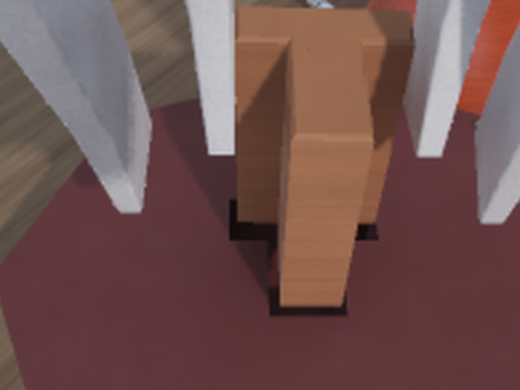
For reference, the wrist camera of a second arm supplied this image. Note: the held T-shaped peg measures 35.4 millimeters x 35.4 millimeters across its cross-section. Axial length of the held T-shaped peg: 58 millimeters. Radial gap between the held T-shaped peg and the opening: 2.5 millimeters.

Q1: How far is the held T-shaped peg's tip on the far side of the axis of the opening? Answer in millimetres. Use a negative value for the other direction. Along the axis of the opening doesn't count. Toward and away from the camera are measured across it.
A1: -4

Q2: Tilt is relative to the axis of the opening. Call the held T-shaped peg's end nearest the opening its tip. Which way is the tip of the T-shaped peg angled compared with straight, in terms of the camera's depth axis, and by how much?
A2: Away from the camera, 5°

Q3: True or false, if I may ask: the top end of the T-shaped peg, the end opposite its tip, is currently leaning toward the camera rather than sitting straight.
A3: True
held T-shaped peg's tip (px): [307, 247]
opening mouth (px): [304, 254]
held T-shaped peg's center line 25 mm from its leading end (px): [314, 183]
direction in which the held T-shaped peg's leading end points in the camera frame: [-0.05, 0.51, 0.86]
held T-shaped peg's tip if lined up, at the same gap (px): [306, 235]
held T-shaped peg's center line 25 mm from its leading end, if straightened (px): [313, 176]
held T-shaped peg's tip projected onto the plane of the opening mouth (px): [306, 266]
